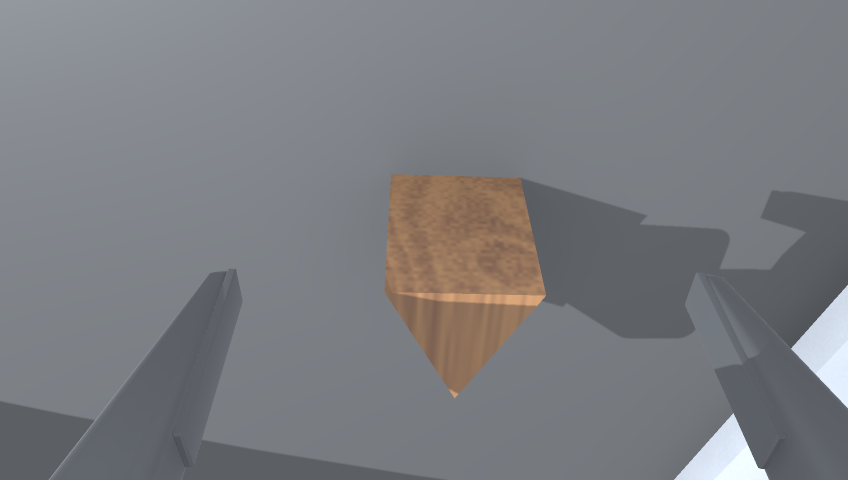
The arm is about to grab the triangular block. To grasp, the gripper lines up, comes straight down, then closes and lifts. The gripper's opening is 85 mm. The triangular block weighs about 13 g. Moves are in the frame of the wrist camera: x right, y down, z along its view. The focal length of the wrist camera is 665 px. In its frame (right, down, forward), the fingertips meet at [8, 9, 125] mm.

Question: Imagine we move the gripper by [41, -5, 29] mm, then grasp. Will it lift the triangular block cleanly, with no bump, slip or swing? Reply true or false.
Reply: false

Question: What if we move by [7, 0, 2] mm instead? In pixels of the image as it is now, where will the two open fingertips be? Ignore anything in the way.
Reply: [279, 283] and [721, 287]

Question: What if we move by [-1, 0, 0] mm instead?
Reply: [235, 284] and [685, 287]
